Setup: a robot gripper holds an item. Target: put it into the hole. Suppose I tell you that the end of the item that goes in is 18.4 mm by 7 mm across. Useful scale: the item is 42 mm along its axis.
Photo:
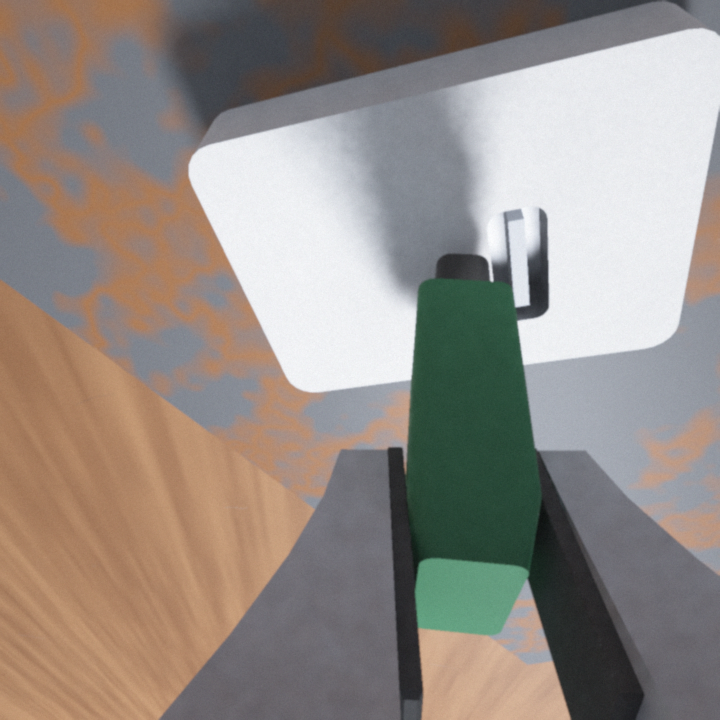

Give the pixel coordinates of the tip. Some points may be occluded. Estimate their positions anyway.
(456, 306)
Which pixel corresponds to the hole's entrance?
(520, 269)
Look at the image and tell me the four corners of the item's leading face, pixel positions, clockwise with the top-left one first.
(437, 251), (491, 254), (472, 353), (427, 350)
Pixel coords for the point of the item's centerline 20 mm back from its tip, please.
(459, 415)
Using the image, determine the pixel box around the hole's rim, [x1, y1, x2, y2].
[487, 206, 549, 321]
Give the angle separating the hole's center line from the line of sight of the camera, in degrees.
37.2
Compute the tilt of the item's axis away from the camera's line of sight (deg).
40.2
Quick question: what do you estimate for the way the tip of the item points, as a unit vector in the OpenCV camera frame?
[0.10, -0.71, 0.69]
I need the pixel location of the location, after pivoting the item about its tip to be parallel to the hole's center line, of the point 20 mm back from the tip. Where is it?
(468, 413)
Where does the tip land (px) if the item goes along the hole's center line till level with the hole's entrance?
(455, 296)
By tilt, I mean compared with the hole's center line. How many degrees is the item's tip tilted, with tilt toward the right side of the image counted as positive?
3.2°
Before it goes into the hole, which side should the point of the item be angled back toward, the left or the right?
It should be angled back toward the left.
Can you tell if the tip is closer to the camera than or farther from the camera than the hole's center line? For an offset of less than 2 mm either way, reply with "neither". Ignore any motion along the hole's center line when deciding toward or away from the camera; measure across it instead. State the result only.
Farther
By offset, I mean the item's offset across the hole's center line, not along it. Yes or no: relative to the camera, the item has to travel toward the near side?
Yes
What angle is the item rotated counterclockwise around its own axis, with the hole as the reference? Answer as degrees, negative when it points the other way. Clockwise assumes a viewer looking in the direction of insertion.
-13.6
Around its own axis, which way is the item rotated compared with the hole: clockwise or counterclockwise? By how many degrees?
13.6 deg clockwise
